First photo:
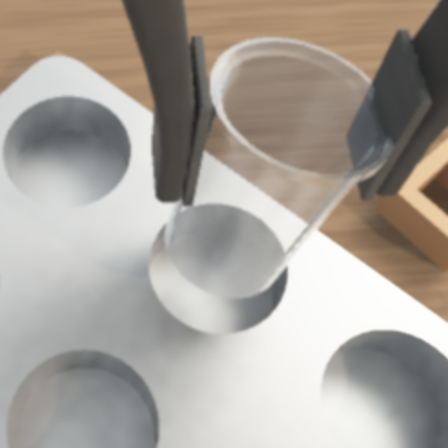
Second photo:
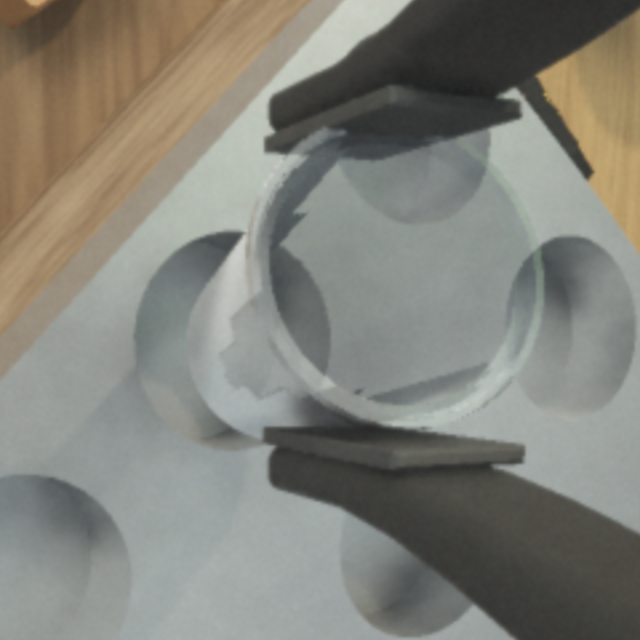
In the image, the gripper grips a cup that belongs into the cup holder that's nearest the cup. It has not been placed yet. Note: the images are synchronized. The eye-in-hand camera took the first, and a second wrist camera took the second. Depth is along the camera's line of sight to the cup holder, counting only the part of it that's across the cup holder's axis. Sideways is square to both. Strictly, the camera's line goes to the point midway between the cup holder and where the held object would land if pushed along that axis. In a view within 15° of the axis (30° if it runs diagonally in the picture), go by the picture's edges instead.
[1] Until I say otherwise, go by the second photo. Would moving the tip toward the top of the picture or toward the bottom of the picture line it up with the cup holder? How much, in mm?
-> Up, 0.8 mm
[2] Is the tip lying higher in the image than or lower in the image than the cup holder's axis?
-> Lower
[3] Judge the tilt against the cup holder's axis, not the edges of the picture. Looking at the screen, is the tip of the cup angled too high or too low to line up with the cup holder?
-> Too low
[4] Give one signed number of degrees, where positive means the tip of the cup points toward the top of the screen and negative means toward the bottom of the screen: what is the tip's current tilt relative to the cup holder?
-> -11
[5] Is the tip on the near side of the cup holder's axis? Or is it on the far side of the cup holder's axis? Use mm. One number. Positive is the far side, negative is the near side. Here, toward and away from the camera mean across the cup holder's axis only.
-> 0.1
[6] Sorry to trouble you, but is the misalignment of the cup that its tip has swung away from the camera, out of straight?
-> Yes
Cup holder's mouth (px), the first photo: (218, 266)
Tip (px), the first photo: (223, 245)
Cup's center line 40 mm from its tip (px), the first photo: (292, 122)
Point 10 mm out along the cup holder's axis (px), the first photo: (224, 250)
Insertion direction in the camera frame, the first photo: [0.01, 0.43, 0.90]
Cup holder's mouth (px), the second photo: (236, 340)
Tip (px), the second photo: (278, 346)
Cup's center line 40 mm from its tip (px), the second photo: (387, 277)
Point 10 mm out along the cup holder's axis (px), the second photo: (267, 340)
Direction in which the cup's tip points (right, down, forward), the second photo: [-0.11, 0.20, 0.97]
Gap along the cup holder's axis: 13.1 mm
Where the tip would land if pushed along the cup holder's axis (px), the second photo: (236, 346)
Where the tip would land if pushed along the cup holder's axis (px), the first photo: (215, 266)
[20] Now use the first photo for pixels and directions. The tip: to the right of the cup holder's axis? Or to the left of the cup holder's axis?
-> Left
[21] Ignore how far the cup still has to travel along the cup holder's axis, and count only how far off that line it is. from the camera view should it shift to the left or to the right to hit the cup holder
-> to the right
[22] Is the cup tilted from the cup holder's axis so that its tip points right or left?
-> Left
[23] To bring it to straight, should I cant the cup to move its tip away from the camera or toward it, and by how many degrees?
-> Tip away from the camera, 15°
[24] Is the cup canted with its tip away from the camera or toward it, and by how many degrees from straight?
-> Tip toward the camera, 15°
